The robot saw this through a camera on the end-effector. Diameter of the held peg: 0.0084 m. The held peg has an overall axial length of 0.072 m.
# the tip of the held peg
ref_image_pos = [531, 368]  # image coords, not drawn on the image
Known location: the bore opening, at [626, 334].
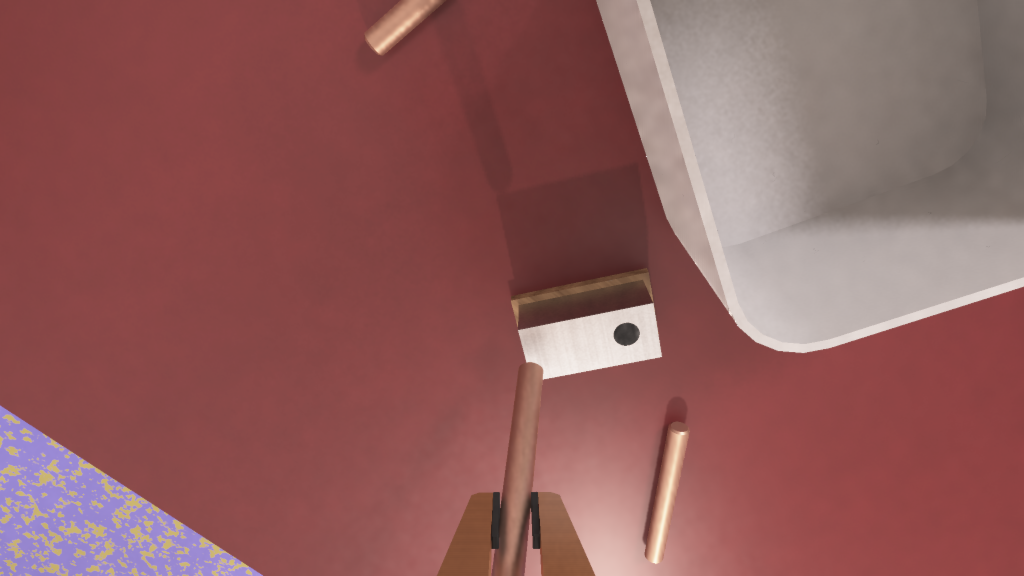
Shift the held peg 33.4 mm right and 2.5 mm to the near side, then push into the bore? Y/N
No. Tilt the held peg's rear end 9° right and 18° to the near side, pivoting on its tip. Then make that move, and slide it straight in.
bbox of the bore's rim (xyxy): [613, 322, 639, 345]
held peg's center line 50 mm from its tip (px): [515, 510]
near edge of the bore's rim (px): [625, 322]
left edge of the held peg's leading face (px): [521, 368]
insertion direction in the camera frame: [0.03, -0.41, 0.91]
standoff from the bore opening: 8.9 mm
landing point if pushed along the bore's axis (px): [530, 354]
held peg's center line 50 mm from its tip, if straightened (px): [532, 470]
